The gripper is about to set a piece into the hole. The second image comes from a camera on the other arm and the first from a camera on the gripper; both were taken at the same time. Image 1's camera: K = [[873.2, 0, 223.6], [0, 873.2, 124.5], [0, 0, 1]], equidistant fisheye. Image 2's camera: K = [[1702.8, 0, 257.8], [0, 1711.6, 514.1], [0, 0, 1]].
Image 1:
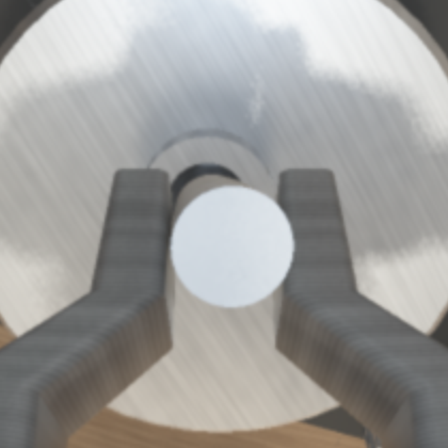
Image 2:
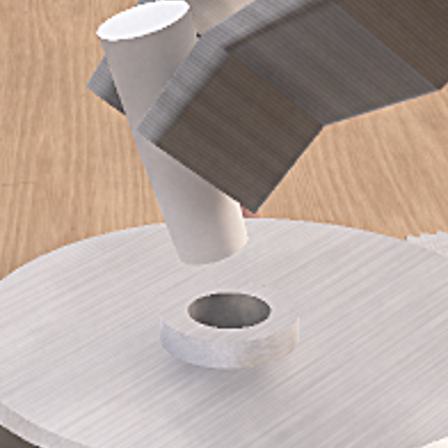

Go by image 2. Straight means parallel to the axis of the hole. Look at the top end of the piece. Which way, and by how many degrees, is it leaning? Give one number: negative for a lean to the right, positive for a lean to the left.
+16°

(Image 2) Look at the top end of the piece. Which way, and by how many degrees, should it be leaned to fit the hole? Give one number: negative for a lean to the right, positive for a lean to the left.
-16°

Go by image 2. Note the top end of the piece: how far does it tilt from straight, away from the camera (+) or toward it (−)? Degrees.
-2°

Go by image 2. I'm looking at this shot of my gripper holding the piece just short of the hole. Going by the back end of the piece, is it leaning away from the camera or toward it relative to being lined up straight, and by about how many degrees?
Toward the camera, 2°

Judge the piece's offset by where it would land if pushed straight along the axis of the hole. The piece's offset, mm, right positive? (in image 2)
-3 mm

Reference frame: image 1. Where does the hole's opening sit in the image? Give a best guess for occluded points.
(207, 200)

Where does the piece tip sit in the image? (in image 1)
(211, 211)

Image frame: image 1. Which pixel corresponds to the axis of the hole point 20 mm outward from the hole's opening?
(204, 248)

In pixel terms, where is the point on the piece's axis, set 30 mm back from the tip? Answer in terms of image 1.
(226, 237)

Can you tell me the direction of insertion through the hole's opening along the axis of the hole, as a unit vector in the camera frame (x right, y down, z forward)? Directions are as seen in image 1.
[0.00, -0.28, 0.96]

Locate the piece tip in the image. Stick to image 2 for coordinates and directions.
(212, 246)

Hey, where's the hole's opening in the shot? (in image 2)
(229, 310)

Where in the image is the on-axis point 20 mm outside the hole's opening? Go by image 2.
(230, 194)

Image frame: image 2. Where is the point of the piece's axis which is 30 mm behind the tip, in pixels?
(158, 71)

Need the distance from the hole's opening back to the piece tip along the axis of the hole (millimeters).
11 mm

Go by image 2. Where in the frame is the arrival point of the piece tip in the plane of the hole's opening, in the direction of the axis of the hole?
(212, 310)

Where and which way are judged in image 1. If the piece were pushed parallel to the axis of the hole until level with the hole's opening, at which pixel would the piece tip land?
(212, 186)

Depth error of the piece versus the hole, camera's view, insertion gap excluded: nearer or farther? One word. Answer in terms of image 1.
nearer

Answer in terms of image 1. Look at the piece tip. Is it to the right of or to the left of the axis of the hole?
Right
